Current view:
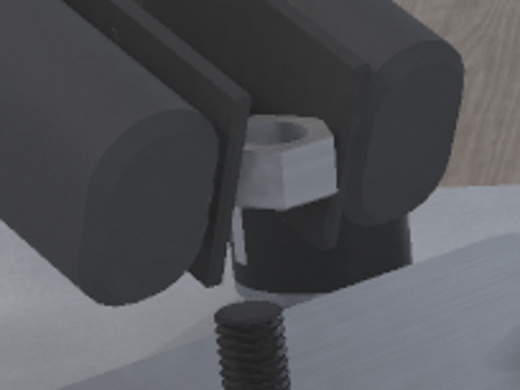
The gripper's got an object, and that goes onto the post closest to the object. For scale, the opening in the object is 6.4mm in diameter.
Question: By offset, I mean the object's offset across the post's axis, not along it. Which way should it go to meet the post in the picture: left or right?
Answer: Left
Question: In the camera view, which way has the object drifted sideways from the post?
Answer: To the right
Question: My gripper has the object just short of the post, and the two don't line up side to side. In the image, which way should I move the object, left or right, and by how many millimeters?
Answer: Left, 3 mm
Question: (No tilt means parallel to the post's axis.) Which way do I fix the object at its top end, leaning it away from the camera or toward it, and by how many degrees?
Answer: Away from the camera, 3.2°
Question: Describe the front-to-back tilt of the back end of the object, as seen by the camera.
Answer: Leaning toward the camera
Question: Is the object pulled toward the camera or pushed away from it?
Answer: pulled
